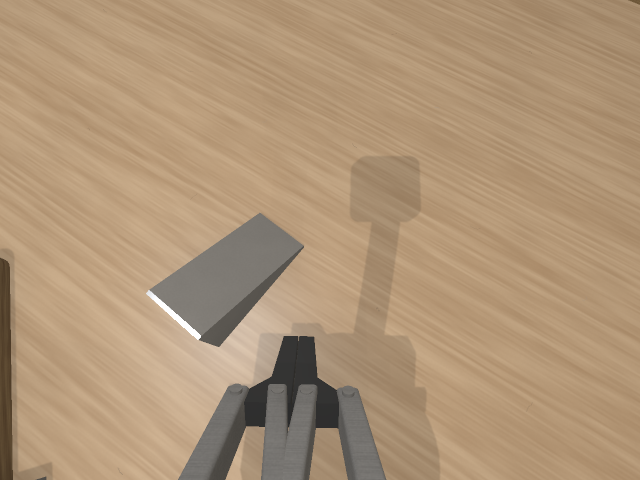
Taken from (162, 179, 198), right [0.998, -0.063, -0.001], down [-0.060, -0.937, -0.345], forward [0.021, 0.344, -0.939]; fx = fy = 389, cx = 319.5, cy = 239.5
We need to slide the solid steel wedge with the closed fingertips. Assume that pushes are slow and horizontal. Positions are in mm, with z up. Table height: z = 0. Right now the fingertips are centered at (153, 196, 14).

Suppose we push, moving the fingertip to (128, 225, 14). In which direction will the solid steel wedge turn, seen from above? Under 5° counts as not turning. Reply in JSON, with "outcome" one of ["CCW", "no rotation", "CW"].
{"outcome": "CCW"}
